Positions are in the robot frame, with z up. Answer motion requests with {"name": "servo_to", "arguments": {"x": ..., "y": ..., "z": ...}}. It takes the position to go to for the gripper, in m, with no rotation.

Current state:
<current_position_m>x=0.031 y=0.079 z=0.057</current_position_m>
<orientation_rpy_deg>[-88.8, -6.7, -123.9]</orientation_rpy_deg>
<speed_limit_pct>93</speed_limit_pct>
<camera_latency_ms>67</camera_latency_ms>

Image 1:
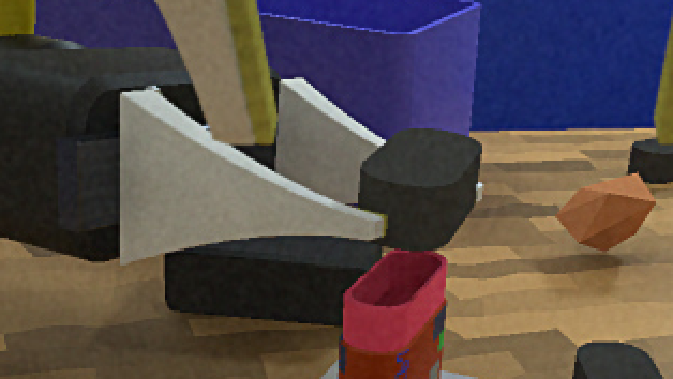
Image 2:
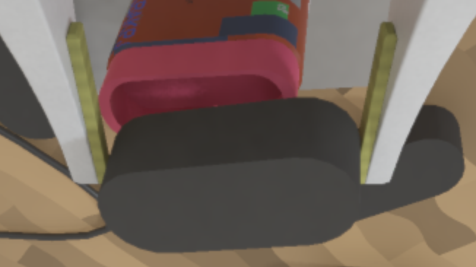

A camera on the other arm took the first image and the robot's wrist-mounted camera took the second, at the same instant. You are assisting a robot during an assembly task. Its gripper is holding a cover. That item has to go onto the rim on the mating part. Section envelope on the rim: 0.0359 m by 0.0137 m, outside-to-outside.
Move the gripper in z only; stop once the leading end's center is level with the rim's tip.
{"name": "servo_to", "arguments": {"x": 0.031, "y": 0.079, "z": 0.046}}

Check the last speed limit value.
93%
